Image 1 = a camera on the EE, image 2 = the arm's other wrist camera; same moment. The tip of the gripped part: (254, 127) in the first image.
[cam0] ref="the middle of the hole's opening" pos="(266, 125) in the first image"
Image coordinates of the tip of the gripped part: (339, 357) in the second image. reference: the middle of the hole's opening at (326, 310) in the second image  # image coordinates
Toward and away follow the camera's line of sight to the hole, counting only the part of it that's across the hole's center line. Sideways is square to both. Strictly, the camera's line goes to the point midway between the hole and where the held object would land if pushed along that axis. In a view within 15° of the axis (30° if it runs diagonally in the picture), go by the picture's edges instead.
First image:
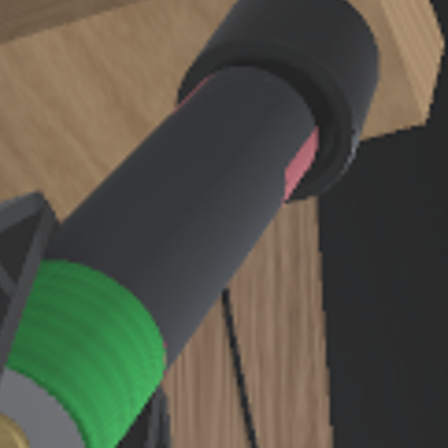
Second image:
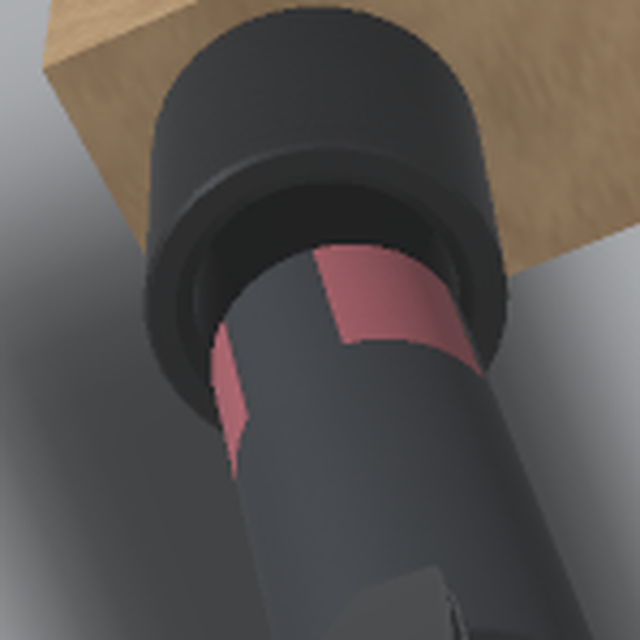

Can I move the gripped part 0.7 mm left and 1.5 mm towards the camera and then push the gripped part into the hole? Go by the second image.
Not yet. Tilt the gripped part's back end 7° left, pivoting on its leading end. Then make that move, and push it straight in.
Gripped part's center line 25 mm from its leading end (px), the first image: (180, 216)
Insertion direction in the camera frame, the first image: [0.07, -0.55, 0.83]
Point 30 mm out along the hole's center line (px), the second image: (343, 551)
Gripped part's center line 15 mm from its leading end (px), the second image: (376, 473)
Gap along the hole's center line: 4.0 mm
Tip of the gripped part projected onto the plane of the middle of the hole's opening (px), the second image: (337, 328)
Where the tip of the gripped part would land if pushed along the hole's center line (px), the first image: (260, 114)
